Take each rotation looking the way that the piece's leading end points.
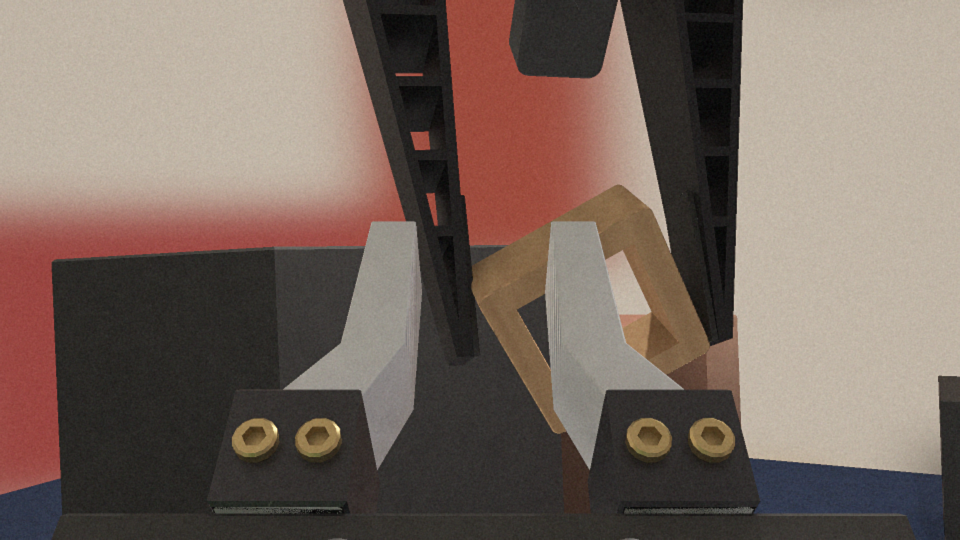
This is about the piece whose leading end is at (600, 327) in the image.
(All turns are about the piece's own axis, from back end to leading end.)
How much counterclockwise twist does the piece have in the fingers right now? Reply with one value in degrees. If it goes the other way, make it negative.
-30
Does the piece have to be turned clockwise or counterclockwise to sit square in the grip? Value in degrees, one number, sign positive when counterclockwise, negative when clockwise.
+30
